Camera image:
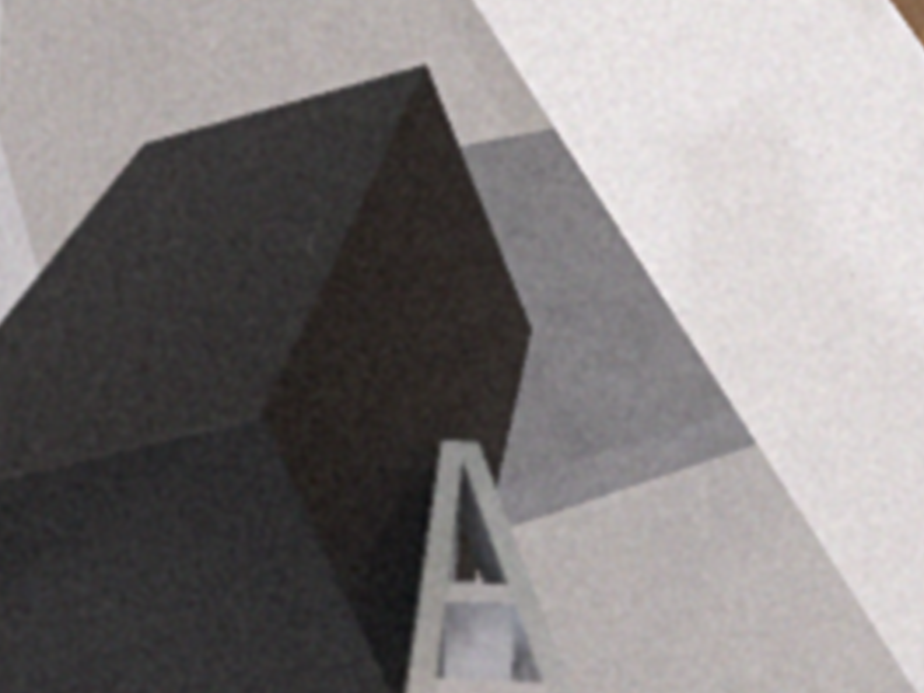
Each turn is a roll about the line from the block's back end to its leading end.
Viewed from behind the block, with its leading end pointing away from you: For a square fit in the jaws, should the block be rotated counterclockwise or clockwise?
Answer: Clockwise
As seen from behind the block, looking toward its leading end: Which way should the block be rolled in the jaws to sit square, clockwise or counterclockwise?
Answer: Clockwise
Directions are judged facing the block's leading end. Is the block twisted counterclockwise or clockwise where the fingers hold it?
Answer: Clockwise
